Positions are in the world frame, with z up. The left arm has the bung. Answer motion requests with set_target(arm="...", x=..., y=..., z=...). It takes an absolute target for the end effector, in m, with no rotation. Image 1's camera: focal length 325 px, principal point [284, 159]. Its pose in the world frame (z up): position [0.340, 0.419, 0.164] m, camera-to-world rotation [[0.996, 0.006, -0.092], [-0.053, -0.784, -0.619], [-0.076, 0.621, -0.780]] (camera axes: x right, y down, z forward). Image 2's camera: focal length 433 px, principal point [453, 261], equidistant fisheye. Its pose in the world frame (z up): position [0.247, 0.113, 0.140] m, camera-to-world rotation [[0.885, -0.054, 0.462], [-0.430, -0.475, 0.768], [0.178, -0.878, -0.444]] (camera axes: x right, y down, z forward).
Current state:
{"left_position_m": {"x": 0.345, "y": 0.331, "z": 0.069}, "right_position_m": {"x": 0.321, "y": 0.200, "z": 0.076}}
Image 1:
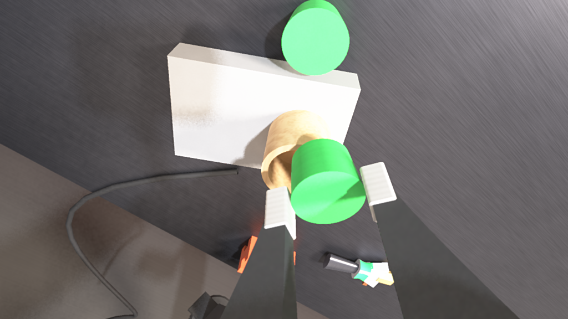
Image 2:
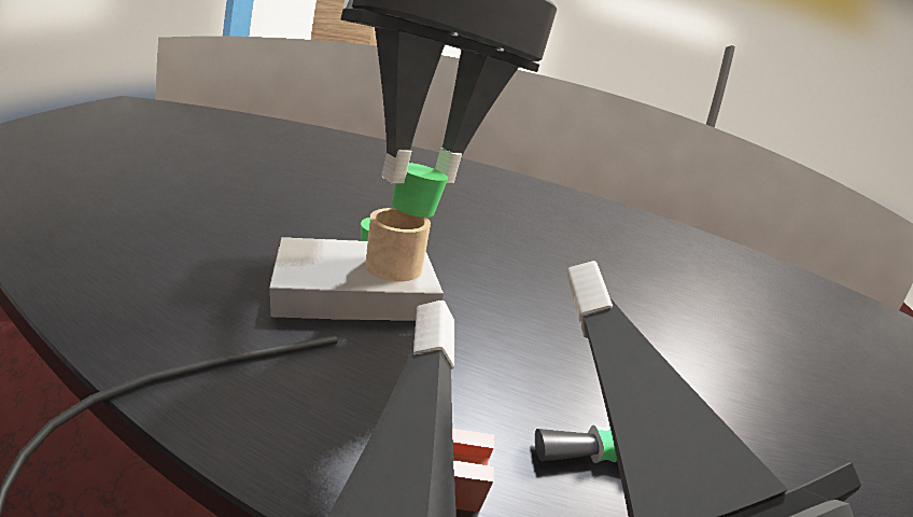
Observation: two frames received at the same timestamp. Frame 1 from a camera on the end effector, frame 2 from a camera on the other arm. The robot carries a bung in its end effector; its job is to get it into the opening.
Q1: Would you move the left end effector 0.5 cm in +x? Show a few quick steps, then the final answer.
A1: Now at {"x": 0.345, "y": 0.331, "z": 0.069}
Move by {"x": 0.005, "y": 0.000, "z": 0.000}
x: 0.345 + 0.005 = 0.350
y: 0.331 + 0.000 = 0.331
z: 0.069 + 0.000 = 0.069
=> set_target(arm="left", x=0.350, y=0.331, z=0.069)

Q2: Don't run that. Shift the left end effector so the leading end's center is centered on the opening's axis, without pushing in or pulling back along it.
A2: set_target(arm="left", x=0.334, y=0.322, z=0.069)
